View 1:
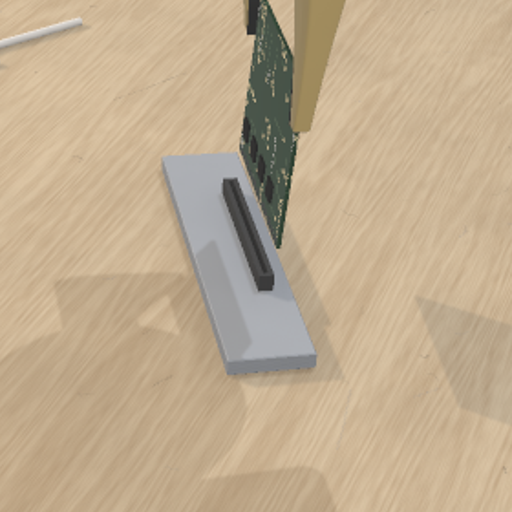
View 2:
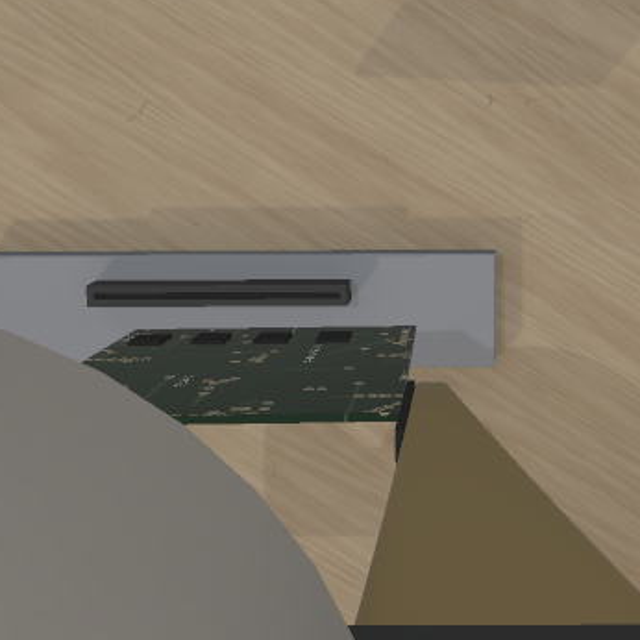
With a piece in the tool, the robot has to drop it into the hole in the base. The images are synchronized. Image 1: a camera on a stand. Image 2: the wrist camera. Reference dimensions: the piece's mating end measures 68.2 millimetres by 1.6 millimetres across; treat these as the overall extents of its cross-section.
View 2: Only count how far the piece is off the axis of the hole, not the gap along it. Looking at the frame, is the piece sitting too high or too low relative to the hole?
Too low
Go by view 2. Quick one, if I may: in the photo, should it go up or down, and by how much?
Up, 2.0 mm
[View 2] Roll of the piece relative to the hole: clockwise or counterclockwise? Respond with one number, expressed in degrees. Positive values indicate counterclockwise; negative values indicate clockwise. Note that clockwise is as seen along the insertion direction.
0.0
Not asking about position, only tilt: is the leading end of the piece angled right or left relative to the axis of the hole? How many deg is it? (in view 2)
Left, 2.1°
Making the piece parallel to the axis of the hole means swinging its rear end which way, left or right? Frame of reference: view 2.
Left
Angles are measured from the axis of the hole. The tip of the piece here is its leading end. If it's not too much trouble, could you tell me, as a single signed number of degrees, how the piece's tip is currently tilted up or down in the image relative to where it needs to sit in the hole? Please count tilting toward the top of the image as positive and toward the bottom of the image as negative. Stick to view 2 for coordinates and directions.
-3.3°
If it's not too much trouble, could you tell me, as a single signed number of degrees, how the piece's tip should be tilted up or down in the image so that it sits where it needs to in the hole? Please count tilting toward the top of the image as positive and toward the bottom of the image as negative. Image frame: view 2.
+3.3°
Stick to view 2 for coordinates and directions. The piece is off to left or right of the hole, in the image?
Right
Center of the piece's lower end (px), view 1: x=258, y=197
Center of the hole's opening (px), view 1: x=247, y=224
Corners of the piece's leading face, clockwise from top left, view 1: x=239, y=151, x=243, y=151, x=279, y=247, x=275, y=247
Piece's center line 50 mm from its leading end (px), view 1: x=276, y=83
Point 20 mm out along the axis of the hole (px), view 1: x=250, y=182
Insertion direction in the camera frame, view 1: [-0.08, 0.83, 0.55]
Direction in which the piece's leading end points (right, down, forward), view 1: [-0.14, 0.82, 0.56]
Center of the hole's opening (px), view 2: x=216, y=295
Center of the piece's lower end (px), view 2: x=277, y=330
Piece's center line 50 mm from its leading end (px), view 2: x=223, y=388
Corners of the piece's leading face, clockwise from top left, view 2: x=142, y=329, x=410, y=325, x=410, y=331, x=142, y=335
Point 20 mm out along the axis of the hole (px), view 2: x=192, y=314
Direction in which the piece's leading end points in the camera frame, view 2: [-0.03, -0.08, 1.00]
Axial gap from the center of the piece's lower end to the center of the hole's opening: 27.8 mm
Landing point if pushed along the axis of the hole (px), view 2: x=300, y=303
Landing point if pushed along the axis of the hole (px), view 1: x=254, y=257
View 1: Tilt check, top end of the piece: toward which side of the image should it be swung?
Left
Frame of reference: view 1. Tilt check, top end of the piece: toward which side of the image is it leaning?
Right
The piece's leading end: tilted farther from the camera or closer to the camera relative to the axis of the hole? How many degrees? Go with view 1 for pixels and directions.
Farther, 1.2°
